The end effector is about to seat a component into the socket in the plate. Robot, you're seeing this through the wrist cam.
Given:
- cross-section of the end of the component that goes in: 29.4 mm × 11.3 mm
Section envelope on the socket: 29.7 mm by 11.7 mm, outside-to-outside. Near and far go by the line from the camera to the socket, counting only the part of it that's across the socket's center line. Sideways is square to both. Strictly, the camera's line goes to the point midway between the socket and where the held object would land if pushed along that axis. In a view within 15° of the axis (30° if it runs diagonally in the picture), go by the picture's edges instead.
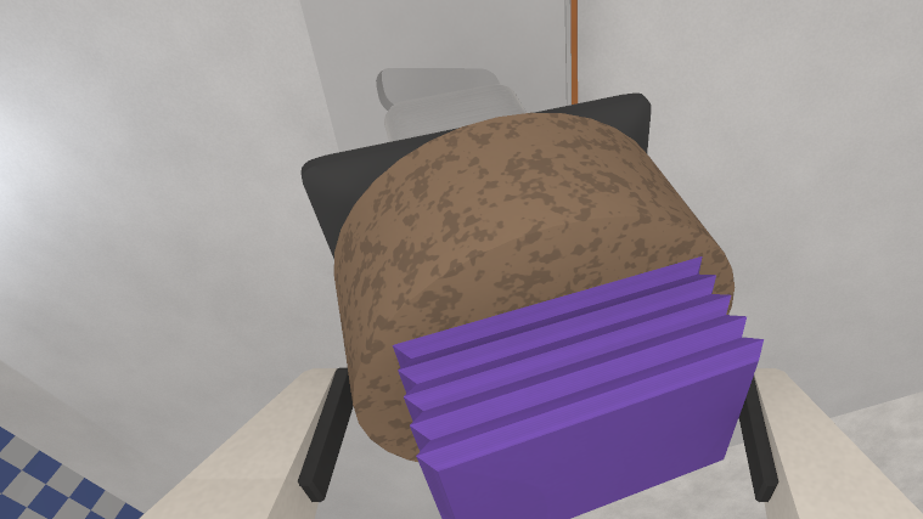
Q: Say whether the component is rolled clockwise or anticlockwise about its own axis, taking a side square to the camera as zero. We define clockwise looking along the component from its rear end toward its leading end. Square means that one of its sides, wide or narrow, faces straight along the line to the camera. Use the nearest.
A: Clockwise

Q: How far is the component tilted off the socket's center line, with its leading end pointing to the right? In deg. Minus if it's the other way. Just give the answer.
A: -24

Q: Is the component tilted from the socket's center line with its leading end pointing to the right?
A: No

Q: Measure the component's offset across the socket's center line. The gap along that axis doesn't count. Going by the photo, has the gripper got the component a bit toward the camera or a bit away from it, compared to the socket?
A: A bit toward the camera, 3.2 mm.

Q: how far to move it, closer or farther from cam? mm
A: farther, 3.2 mm

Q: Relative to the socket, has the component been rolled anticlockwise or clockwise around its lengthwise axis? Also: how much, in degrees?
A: Anticlockwise, 2°

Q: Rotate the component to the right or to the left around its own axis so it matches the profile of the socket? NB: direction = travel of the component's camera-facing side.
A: Right

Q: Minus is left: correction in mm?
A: -4.8 mm

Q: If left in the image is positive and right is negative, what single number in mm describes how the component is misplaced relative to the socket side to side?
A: -4.8 mm

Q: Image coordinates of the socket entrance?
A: [439, 92]

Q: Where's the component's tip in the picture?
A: [452, 114]

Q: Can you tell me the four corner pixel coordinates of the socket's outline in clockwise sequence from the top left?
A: [372, 67], [498, 68], [502, 115], [382, 115]

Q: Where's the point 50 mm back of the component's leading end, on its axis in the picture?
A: [518, 264]

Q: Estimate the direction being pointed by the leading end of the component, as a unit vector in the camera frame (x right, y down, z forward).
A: [-0.36, -0.67, 0.64]

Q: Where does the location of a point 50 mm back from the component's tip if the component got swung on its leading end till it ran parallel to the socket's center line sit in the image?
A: [391, 240]
